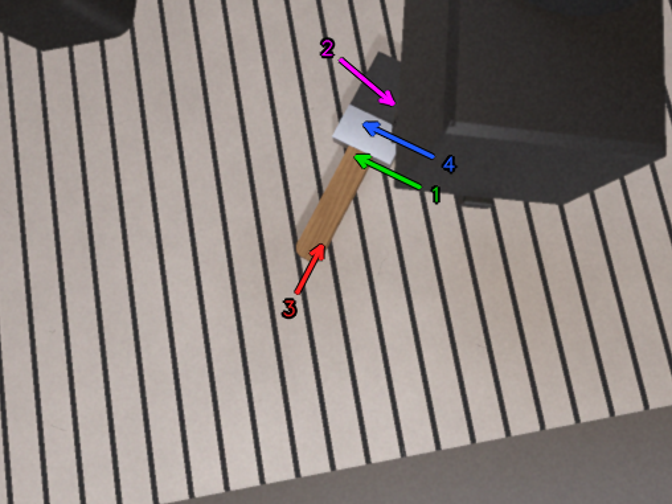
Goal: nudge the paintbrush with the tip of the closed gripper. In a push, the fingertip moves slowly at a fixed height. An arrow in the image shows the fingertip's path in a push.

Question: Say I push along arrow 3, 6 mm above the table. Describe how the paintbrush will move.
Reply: It slides along with almost no turn.
